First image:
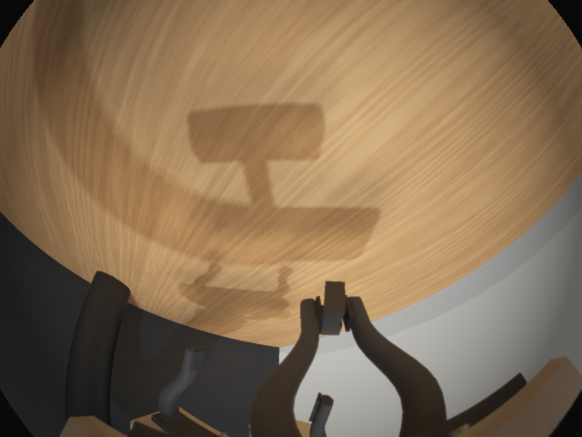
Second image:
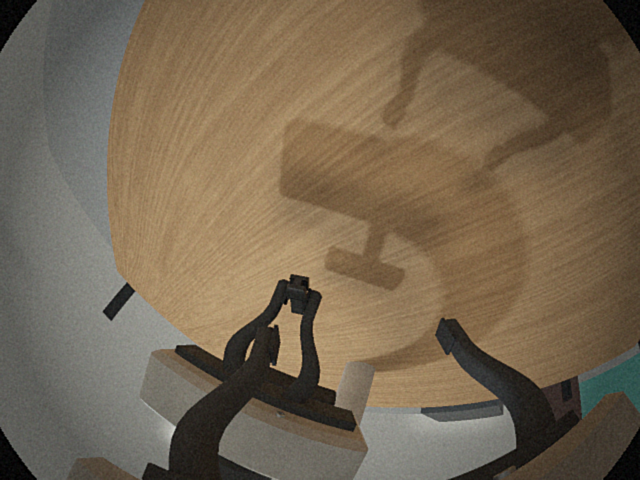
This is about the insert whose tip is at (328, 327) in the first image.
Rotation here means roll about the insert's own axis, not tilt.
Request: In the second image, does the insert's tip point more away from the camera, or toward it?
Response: toward
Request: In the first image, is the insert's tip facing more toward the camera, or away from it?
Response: away
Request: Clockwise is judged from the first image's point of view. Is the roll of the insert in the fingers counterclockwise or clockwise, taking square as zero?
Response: clockwise
